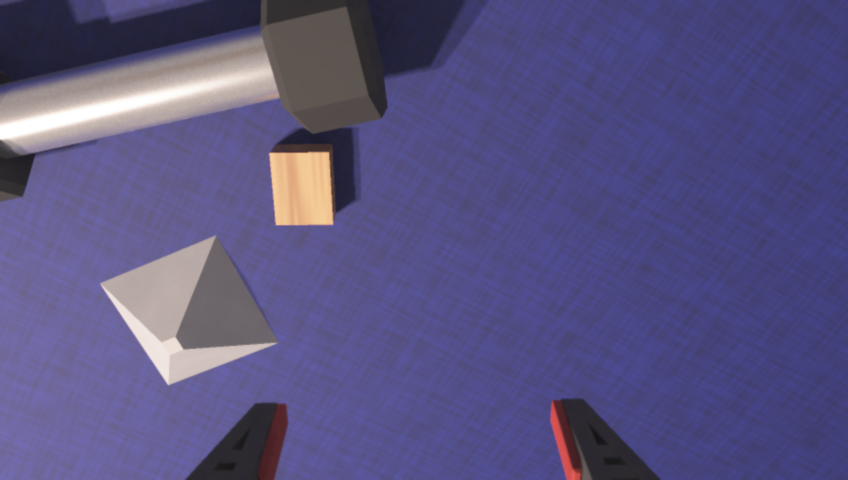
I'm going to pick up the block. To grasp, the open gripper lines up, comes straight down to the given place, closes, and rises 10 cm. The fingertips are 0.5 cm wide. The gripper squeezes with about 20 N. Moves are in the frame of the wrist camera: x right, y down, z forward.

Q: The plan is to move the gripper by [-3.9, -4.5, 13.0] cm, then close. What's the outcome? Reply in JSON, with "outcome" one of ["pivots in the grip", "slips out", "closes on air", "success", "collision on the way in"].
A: {"outcome": "success"}
